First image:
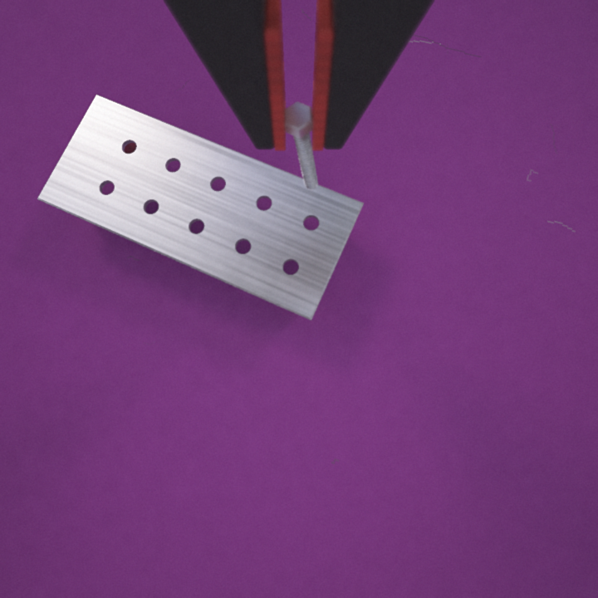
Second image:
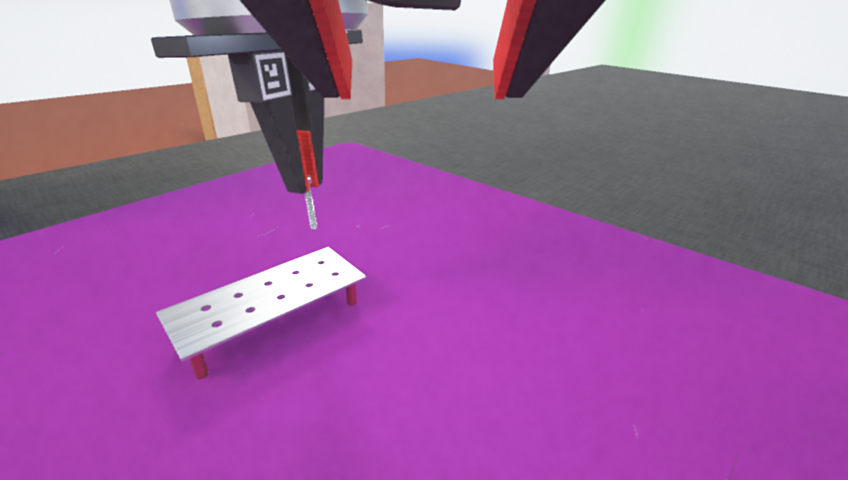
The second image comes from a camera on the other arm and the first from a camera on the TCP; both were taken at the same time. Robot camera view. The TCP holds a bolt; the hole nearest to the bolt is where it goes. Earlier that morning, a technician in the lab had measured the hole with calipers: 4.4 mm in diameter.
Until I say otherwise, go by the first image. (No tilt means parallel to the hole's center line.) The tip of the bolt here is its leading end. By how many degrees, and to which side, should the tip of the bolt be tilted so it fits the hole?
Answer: 4° to the left
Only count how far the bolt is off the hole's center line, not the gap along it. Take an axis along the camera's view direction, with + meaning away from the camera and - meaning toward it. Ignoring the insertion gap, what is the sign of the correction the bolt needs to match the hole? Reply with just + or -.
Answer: -
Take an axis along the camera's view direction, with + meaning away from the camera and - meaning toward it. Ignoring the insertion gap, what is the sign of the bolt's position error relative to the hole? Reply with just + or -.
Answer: +
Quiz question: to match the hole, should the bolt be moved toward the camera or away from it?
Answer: Toward it
